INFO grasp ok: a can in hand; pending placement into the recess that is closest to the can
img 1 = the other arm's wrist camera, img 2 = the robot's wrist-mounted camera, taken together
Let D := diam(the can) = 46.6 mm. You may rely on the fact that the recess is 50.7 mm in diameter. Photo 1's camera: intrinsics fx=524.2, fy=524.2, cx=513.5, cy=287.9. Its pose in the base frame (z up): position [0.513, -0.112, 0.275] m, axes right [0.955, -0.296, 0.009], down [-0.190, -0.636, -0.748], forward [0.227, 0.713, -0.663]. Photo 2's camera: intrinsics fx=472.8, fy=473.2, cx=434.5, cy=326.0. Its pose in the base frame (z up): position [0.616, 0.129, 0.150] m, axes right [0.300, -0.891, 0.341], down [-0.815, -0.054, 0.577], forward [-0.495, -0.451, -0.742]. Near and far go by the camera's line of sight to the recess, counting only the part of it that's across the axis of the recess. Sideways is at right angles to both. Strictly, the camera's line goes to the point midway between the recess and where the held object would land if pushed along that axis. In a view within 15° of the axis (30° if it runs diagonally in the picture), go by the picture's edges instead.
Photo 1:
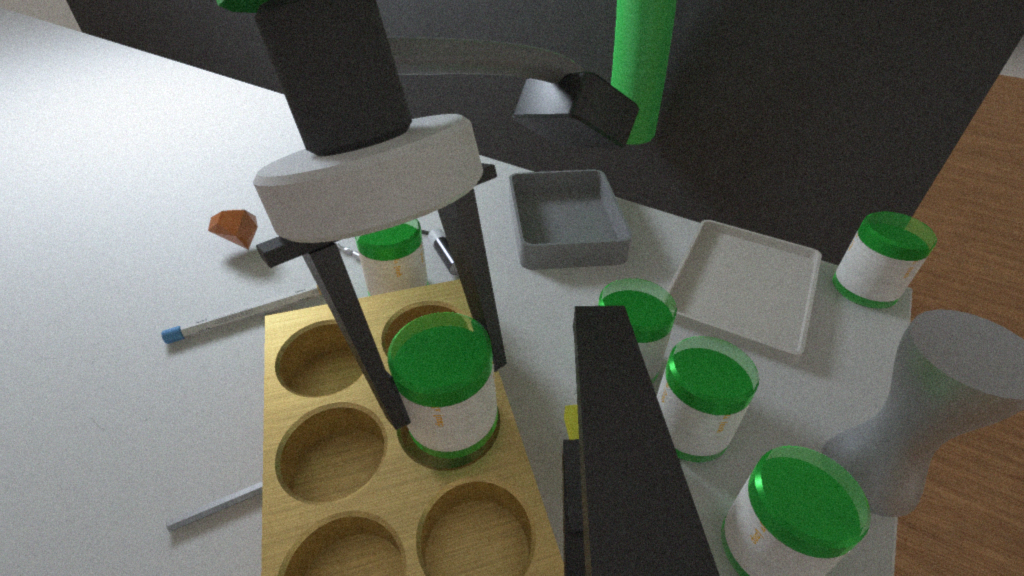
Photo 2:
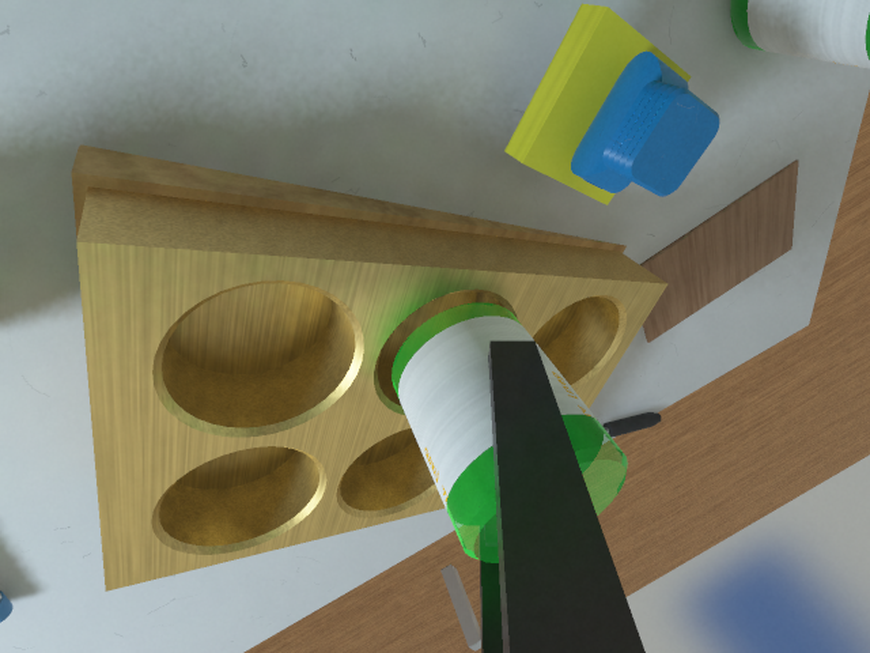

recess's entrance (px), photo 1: (448, 420)
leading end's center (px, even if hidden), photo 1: (453, 418)
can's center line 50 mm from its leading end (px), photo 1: (441, 360)
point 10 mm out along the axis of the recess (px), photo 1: (447, 411)
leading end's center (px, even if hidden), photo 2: (456, 355)
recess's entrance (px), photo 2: (449, 358)
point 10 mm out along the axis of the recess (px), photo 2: (463, 377)
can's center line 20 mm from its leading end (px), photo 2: (482, 398)
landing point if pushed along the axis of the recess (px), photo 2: (453, 352)
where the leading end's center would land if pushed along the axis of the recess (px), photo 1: (453, 420)

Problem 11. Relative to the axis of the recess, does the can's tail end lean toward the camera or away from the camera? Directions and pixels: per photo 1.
away

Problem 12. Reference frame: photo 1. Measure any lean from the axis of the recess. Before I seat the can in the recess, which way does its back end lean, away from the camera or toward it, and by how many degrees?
Away from the camera, by 3 degrees.

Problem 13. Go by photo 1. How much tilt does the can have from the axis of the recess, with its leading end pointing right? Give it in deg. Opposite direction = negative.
3

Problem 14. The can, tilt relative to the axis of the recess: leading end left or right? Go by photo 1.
right
